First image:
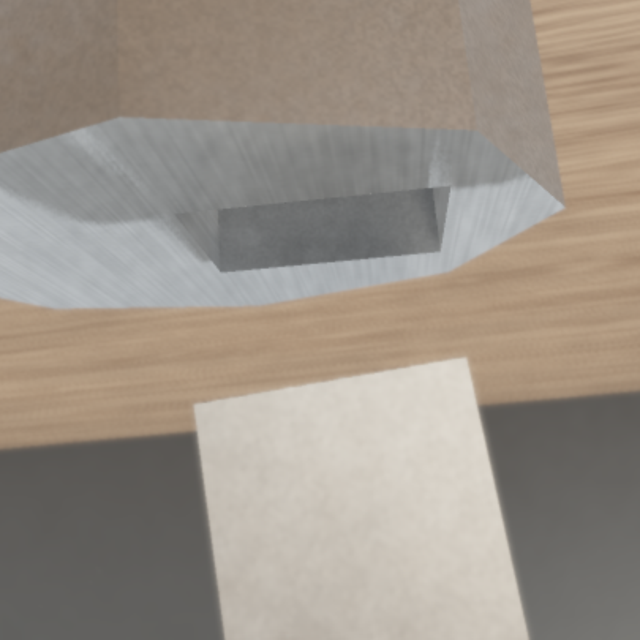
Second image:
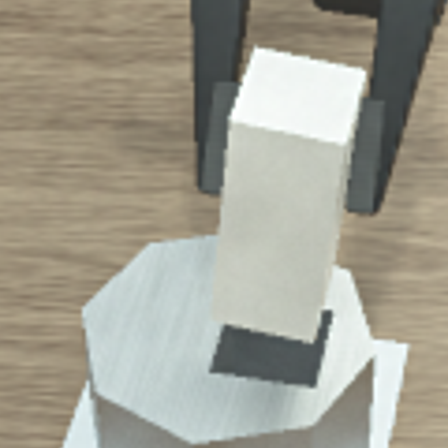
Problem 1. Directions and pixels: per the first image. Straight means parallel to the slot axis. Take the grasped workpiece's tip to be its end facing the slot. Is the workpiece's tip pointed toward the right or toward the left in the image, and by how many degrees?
Toward the left, 5°
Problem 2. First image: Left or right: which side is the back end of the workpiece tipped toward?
Right
